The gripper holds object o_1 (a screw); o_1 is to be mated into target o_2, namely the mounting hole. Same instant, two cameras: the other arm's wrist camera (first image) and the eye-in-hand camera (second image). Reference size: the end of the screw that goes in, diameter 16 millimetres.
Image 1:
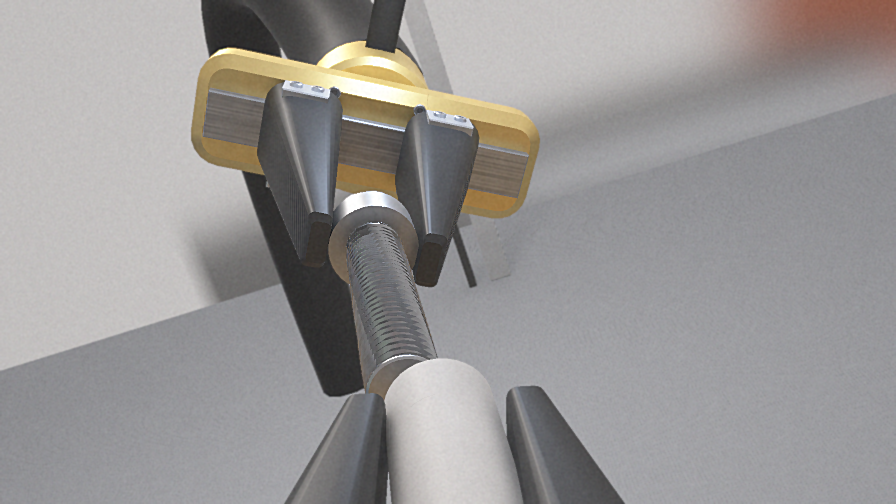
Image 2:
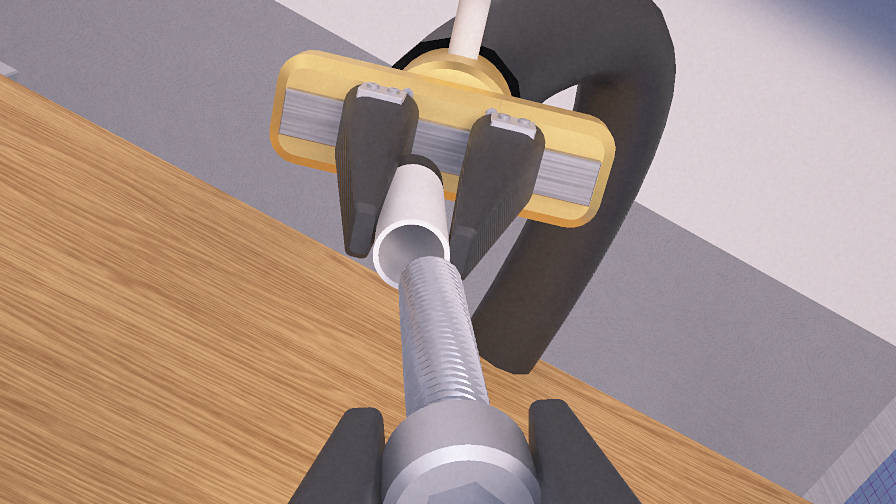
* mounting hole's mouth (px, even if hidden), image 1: (438, 407)
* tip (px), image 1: (406, 392)
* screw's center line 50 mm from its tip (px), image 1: (383, 289)
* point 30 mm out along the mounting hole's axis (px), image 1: (423, 334)
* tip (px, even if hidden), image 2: (429, 284)
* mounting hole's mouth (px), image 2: (411, 255)
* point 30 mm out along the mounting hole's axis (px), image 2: (410, 302)
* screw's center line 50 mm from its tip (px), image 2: (444, 382)
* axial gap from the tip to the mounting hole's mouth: 10.7 mm
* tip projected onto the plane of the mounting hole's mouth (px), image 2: (429, 268)
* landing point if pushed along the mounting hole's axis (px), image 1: (410, 422)
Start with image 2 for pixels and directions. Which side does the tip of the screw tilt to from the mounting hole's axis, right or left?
left
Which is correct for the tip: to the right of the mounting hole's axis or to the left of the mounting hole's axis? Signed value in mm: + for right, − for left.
+4.6
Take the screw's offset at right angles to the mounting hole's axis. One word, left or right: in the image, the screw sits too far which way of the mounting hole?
right
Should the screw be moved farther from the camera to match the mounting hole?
No
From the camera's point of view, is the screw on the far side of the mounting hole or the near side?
The far side
